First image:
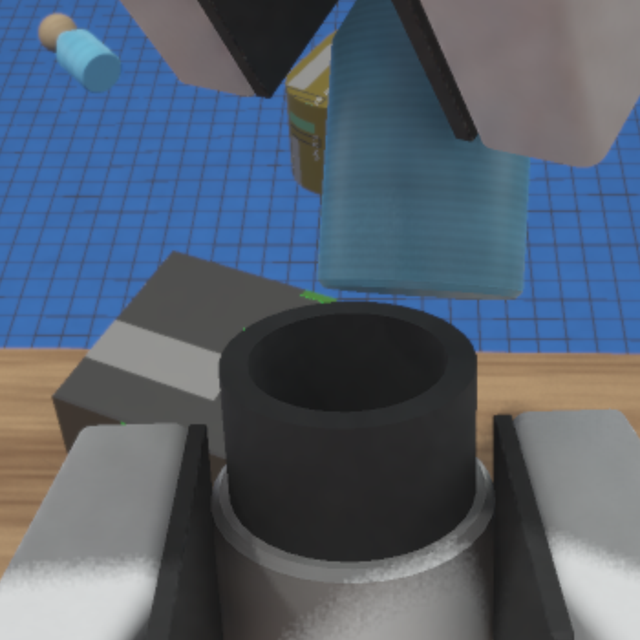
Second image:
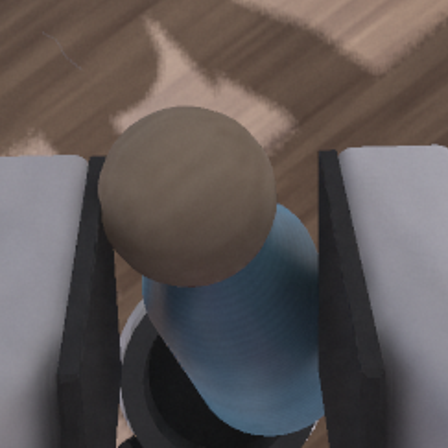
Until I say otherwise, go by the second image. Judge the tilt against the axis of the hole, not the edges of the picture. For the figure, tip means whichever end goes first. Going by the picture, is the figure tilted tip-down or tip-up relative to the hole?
tip-down
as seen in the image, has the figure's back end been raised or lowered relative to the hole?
it's been raised.
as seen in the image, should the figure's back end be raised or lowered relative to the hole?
it should be lowered.
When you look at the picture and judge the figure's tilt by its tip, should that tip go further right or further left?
The tip should go further left.
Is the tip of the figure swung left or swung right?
It's swung right.
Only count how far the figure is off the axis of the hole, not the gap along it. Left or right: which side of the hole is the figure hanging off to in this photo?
right
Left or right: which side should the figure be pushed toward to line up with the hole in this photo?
left
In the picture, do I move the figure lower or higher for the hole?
Move it lower in the picture.
